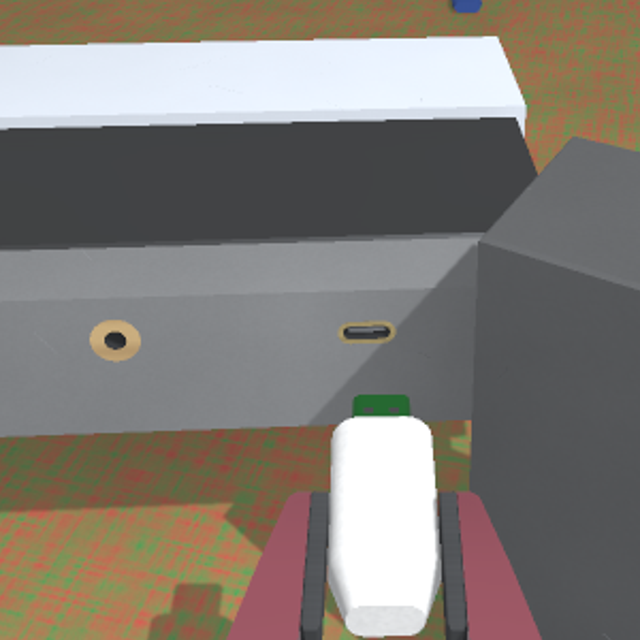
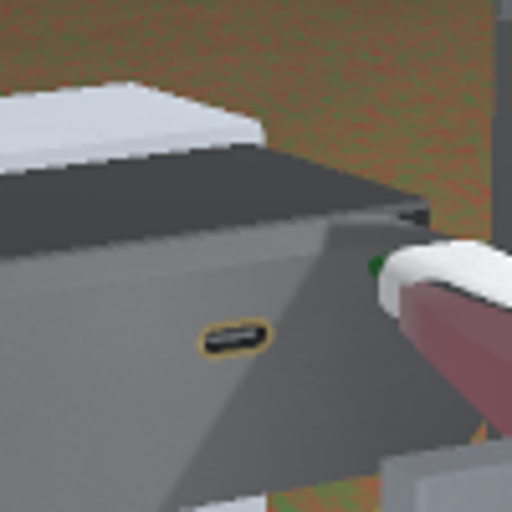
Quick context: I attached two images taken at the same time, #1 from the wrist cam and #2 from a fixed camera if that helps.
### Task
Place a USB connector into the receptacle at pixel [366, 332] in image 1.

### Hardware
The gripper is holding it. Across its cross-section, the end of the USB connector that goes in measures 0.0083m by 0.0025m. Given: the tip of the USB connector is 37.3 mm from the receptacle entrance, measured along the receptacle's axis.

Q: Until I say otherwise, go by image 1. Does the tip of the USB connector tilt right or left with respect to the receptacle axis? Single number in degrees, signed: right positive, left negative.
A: 2
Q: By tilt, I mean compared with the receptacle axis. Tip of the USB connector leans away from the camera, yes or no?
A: No
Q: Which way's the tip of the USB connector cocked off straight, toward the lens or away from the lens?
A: Toward
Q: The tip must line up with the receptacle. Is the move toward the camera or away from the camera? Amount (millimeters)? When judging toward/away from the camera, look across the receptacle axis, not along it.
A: away, 16.6 mm
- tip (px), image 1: (381, 400)
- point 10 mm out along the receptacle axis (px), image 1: (368, 368)
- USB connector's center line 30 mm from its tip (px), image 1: (384, 582)
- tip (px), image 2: (400, 262)
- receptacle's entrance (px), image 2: (235, 338)
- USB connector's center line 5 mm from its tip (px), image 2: (423, 273)
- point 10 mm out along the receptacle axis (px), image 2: (274, 356)
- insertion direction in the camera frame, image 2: [-0.42, -0.32, 0.85]
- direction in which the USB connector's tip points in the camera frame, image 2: [-0.39, -0.36, 0.85]
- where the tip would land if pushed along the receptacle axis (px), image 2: (239, 203)
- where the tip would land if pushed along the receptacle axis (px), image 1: (371, 254)
